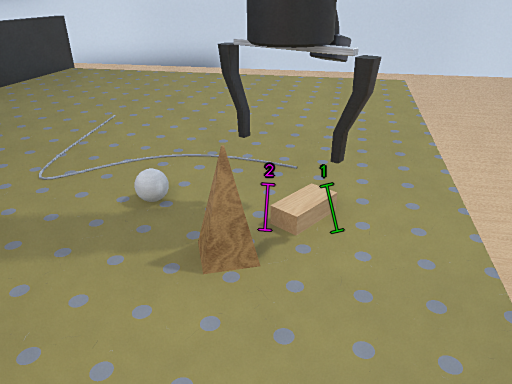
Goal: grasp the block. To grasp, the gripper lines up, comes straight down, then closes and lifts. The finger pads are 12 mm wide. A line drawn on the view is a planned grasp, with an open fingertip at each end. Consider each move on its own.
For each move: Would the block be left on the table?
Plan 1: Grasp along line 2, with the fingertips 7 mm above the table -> Yes.
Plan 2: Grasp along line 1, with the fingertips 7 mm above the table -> Yes.
